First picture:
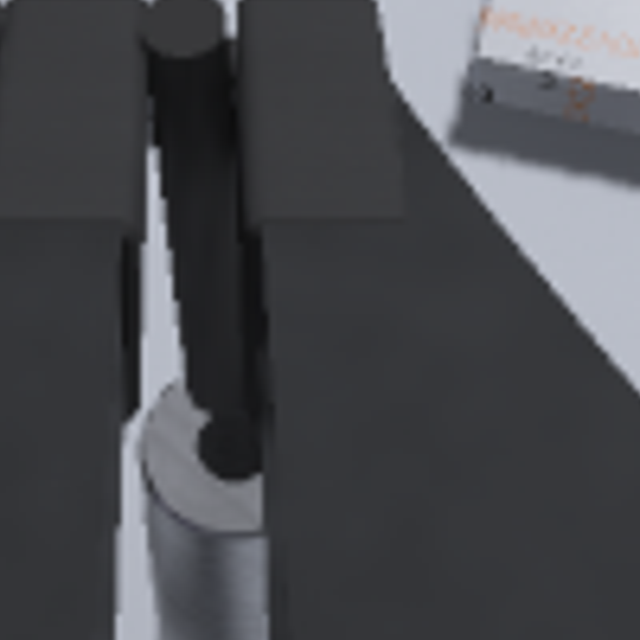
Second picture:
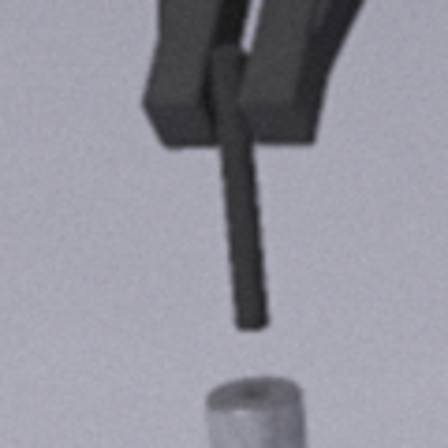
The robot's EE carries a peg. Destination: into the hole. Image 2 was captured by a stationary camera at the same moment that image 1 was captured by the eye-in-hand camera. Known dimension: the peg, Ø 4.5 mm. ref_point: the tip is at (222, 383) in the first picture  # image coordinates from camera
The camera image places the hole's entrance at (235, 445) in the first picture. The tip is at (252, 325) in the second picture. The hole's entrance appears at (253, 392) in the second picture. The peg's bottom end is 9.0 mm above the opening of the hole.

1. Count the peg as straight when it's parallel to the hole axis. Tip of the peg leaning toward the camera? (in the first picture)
Yes

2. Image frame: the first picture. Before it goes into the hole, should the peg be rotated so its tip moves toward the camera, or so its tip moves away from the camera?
It should be rotated so its tip moves away from the camera.

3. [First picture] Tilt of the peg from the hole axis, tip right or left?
right

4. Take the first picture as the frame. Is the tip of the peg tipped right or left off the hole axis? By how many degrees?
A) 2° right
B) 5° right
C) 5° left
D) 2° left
A

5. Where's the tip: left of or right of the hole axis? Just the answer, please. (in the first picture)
left
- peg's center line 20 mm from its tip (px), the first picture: (202, 201)
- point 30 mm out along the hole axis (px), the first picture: (226, 214)
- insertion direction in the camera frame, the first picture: [0.03, 0.60, 0.80]
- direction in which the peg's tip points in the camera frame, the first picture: [0.06, 0.66, 0.75]
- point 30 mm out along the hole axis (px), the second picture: (232, 165)
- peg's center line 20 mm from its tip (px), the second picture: (239, 177)
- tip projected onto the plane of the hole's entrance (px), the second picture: (258, 392)
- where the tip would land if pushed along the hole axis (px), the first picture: (225, 446)
